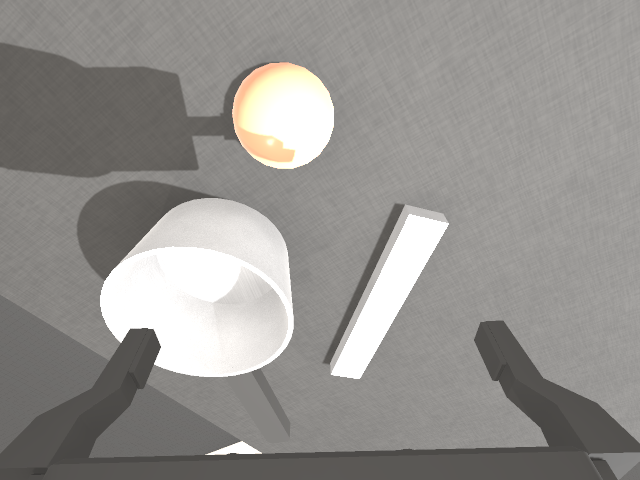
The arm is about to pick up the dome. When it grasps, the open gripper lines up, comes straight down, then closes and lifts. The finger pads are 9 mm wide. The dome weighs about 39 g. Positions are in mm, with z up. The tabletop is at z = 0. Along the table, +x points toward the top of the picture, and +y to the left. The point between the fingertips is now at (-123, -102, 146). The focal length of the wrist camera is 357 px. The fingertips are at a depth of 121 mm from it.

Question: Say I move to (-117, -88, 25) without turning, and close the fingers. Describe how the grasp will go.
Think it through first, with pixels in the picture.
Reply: Open fingertips: (201, 168) and (380, 165)
Their height above the table: 25 mm
Way in: clear.
The fingers overlap it by 1 mm from their tips.
They only catch its edge, so the first finger pushes it aside.
Answer: A finger catches its edge, and pushes it aside.
